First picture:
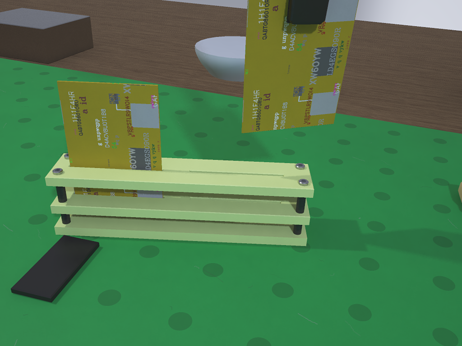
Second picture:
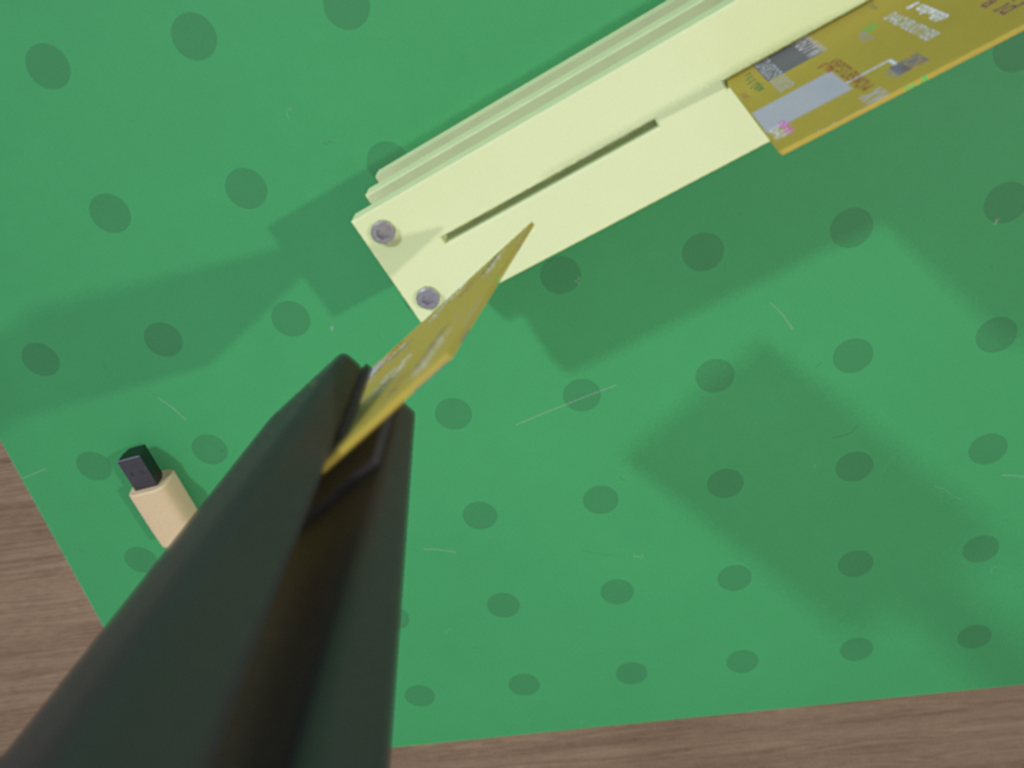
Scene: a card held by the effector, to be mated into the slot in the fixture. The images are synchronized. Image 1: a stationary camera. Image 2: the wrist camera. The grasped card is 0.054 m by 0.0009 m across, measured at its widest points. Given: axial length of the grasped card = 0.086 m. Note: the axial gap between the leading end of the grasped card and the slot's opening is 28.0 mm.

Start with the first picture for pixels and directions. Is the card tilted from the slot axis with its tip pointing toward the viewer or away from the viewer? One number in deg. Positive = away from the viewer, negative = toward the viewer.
+11
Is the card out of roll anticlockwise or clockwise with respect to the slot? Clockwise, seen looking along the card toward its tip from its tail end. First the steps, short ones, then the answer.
Across its tip, its midline runs from [244, 132] to [331, 123]
Matched to the slot, that would run from [242, 126] to [333, 130]
So it's rolled about 14° anticlockwise
Final answer: anticlockwise
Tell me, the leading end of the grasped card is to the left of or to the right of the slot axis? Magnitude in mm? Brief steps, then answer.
Tip at [288, 128], slot at [236, 173]
Gap along the axis ≈ 28.0 mm
Pushed straight in, it lands at [283, 171]
Its miss has a component of 46.8 px to the right
Scale that way ≈ 1.7 px/mm
Offset = 46.8 / 1.7 = 27.5 mm
Final answer: right, 27.5 mm
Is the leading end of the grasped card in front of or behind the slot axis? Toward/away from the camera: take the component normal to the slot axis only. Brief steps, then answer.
The first picture: tip at [288, 128], slot at [236, 173]
The second picture: tip at [439, 308], slot at [546, 184]
Let g be the gap along the axis, d the offset away from the first picture's camera, and s the offset to the right in the first picture
s ≈ 27.6 mm
In the first picture it looks 26.6 mm out along the axis: 0.87 g + 0.49 d - 0.03 s = 26.6
In the second picture it looks 25.5 mm out along the axis: 0.31 g + 0.85 d + 0.42 s = 25.5
Solving: g = 28.1 mm, d = 6.1 mm
Final answer: behind
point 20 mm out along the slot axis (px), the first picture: [238, 142]
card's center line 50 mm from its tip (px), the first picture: [298, 45]
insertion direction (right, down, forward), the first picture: [-0.03, 0.87, 0.49]
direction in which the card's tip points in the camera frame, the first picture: [-0.02, 0.76, 0.65]
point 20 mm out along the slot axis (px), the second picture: [545, 215]
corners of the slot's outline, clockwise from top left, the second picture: [441, 237], [653, 120], [657, 128], [446, 244]
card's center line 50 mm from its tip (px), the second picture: [374, 391]
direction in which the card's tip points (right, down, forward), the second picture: [0.13, -0.34, 0.93]
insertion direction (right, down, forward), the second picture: [0.04, -0.50, 0.87]
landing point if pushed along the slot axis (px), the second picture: [451, 257]
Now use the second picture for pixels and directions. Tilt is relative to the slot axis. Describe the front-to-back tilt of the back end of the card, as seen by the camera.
Leaning toward the camera
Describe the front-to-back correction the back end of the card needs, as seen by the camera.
Leaning away from the camera
